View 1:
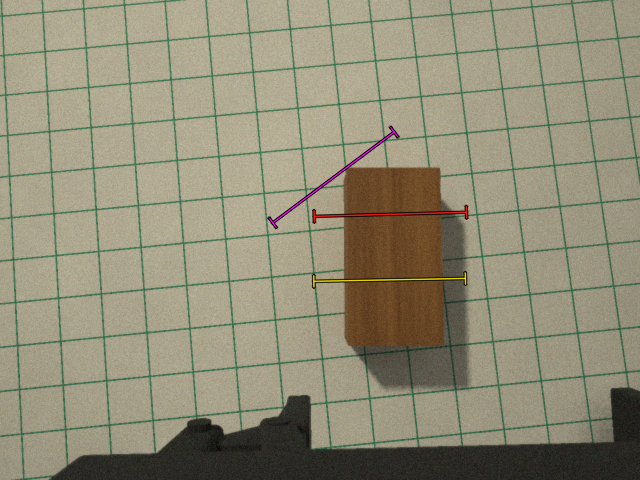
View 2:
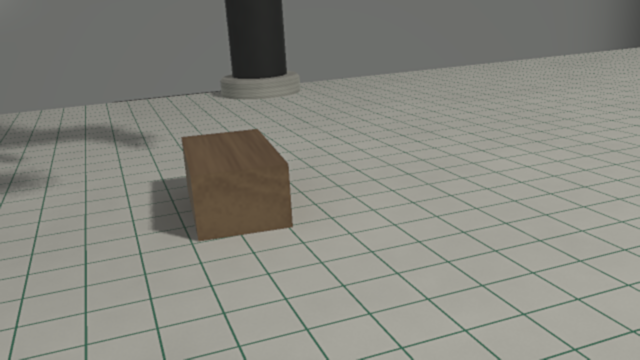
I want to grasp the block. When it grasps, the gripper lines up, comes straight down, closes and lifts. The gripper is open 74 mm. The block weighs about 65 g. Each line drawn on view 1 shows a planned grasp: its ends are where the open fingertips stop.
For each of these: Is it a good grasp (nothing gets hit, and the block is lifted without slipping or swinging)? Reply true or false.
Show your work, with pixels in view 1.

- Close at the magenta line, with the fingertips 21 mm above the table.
Open fingertips: (272, 222) and (394, 131)
Way in: clear.
The fingers overlap it by 10 mm from their tips.
They meet a corner or a slope.
That's too steep for friction to hold.
Answer: false
